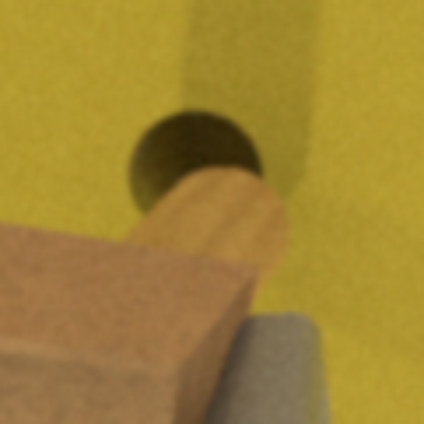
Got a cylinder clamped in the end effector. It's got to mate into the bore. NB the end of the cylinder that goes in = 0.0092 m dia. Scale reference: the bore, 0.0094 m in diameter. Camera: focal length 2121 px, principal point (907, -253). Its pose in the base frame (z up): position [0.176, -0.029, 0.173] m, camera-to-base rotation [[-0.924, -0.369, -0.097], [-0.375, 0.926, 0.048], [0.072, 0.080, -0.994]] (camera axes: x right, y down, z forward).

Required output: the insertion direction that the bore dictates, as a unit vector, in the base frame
[0.00, 0.00, -1.00]

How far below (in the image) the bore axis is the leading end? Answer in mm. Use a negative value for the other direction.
2.9

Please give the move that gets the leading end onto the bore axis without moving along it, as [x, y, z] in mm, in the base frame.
[3.8, -1.6, 0.0]

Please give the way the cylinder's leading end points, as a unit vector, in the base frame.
[-0.01, -0.01, -1.00]

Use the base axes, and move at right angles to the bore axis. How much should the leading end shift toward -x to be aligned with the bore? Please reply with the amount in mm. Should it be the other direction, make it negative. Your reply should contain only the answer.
-3.8

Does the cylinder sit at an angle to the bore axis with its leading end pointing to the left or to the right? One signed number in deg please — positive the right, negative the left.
0.9

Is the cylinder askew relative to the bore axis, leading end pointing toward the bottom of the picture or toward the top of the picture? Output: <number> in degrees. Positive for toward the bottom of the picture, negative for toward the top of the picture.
-0.1

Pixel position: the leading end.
(223, 231)

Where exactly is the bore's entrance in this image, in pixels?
(195, 175)

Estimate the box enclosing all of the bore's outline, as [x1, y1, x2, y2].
[127, 110, 262, 239]

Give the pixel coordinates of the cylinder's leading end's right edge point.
(289, 230)

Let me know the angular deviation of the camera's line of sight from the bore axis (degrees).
21.1 degrees

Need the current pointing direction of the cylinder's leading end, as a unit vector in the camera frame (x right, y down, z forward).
[-0.06, -0.08, 1.00]

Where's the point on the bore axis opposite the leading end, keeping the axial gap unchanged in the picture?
(179, 192)

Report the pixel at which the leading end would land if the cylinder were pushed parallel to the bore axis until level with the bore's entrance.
(237, 213)
